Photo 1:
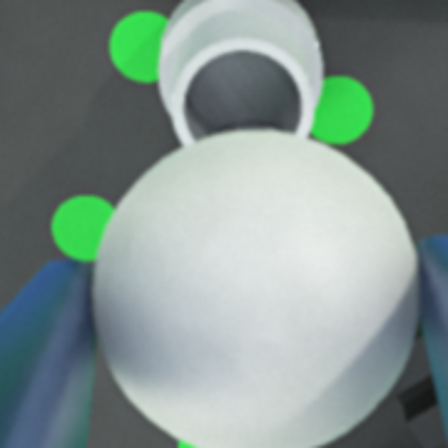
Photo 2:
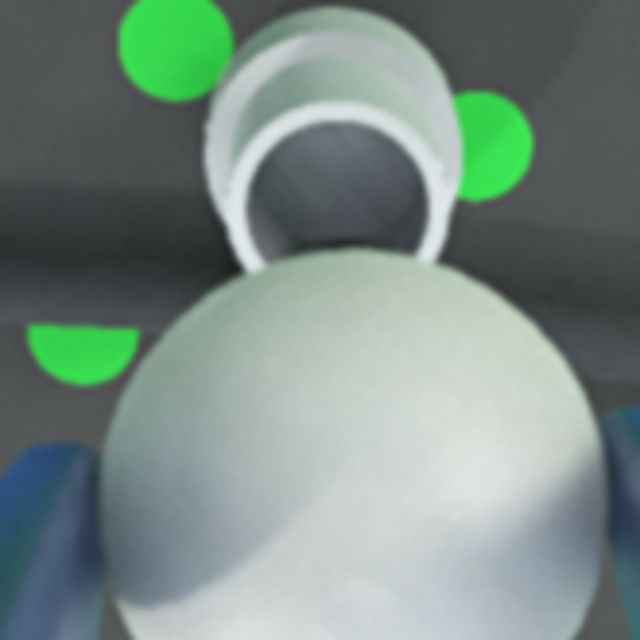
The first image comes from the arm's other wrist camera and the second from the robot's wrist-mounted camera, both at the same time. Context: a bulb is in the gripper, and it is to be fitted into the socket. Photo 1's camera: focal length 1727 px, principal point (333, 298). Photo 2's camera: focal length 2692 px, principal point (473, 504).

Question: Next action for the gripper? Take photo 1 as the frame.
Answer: It's lined up and straight, so push it straight in.
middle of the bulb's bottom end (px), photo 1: (247, 181)
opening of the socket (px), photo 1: (243, 108)
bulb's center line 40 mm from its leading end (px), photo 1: (260, 333)
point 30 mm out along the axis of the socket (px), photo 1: (248, 189)
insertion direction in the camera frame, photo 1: [-0.07, -0.39, 0.92]
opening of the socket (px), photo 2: (338, 210)
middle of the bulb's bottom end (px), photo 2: (345, 328)
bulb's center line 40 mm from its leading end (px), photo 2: (357, 567)
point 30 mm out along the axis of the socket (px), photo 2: (346, 337)
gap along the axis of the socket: 27.7 mm
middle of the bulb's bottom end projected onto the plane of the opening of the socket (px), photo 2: (337, 211)
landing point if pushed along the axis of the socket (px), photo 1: (243, 106)
